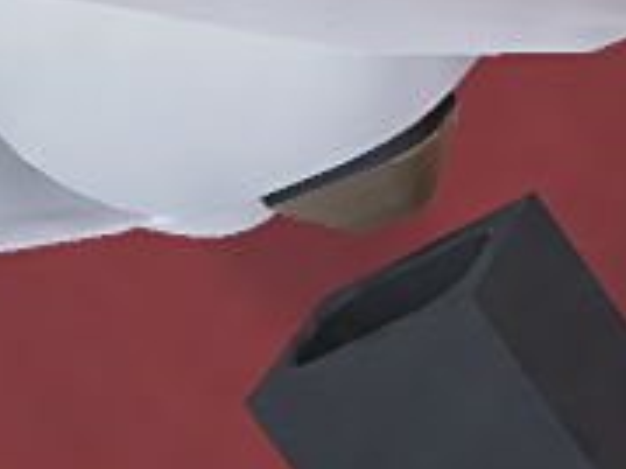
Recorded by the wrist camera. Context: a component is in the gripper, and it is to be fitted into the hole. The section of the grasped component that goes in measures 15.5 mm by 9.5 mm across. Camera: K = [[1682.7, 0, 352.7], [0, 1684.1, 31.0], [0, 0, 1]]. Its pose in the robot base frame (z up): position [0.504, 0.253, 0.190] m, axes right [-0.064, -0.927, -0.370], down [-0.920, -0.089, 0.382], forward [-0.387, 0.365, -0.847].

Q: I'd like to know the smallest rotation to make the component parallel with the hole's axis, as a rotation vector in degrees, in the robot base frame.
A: [0, 0, 6]
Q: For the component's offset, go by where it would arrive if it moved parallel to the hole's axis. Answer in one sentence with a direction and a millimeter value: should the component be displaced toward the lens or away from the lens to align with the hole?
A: It should be displaced 7.4 mm toward the lens.
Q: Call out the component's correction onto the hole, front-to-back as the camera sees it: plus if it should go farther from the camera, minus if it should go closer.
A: -7.4 mm
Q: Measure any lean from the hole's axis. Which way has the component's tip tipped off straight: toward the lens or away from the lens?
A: Away from the lens, by 3.2°.
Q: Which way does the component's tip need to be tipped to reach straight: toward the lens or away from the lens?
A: Toward the lens, by 3.2°.
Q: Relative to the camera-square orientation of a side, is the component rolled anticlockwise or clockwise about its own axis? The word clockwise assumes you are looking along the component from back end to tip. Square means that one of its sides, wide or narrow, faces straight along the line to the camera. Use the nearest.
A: Clockwise
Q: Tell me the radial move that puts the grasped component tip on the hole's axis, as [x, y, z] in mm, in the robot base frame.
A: [0.6, -0.9, 8.3]
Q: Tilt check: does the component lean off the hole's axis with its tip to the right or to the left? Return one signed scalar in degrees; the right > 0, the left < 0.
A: -4.8
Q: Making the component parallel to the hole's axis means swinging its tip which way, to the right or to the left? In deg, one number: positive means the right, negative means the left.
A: 4.8
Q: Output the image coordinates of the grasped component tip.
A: [394, 211]
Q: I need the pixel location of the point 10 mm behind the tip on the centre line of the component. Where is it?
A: [325, 95]
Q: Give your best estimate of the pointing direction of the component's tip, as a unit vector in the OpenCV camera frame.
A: [0.50, 0.85, 0.16]
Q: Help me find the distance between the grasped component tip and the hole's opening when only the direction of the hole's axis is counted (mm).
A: 3.0
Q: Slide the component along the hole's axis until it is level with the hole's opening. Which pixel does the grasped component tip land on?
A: [417, 243]
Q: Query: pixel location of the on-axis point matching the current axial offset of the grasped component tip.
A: [364, 262]
